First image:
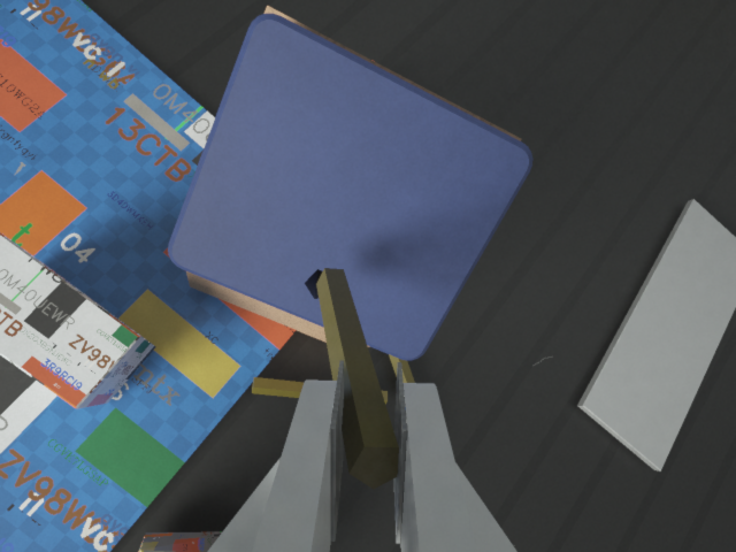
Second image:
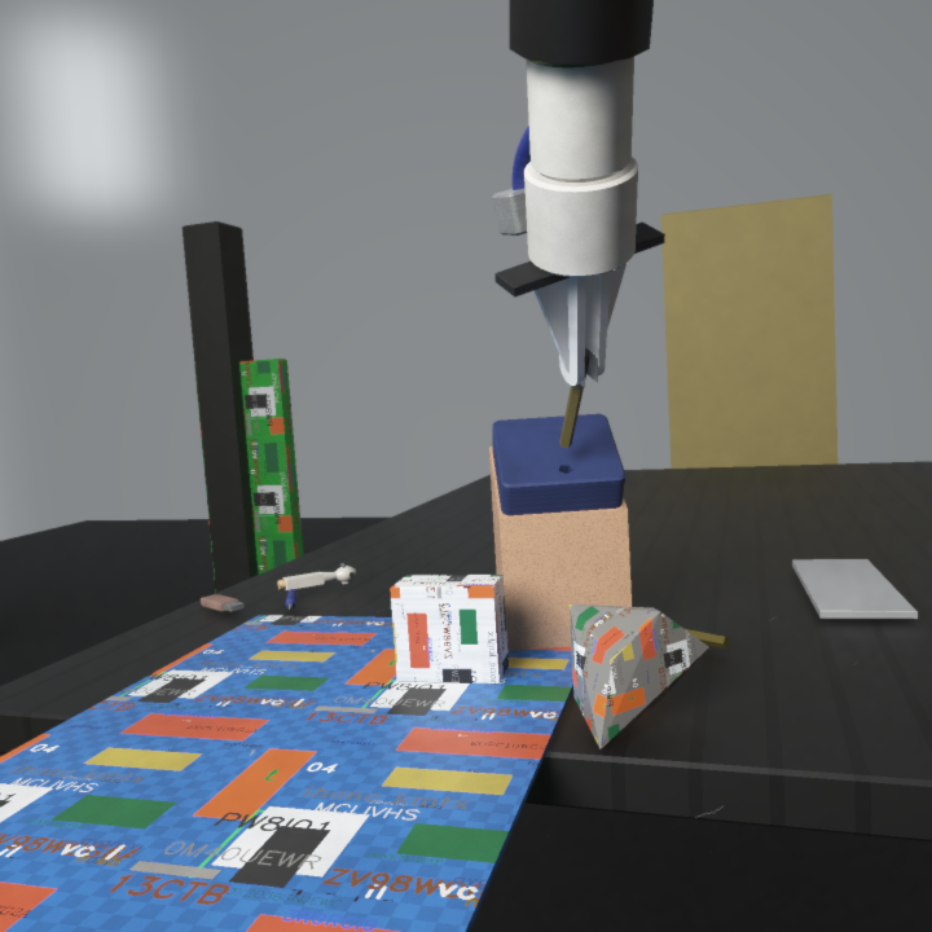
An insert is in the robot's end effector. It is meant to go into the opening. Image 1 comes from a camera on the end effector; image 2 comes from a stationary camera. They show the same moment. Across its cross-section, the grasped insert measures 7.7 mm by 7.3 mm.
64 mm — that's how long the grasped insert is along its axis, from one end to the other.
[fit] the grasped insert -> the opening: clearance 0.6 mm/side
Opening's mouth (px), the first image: [321, 284]
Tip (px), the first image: [332, 280]
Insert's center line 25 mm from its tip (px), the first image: [344, 328]
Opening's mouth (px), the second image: [565, 469]
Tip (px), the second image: [565, 444]
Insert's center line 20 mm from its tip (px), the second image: [570, 418]
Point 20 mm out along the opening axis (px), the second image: [567, 444]
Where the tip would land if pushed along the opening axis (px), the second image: [564, 461]
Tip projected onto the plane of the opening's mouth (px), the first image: [333, 262]
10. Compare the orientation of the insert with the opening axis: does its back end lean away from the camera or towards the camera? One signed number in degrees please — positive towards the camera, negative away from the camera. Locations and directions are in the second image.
-2
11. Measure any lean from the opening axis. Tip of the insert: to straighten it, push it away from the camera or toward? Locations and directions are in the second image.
Away
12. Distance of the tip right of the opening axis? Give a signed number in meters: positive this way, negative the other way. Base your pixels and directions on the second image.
-0.0011
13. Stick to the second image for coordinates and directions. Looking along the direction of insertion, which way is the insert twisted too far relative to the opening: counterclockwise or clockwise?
counterclockwise
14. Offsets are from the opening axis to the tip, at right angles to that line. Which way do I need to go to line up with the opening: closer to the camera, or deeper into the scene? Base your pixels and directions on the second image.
Closer to the camera.
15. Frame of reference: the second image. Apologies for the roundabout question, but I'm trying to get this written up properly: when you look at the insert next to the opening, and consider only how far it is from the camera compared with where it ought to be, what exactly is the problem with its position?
It's too far from the camera
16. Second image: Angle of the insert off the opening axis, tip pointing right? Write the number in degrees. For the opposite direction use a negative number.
-7
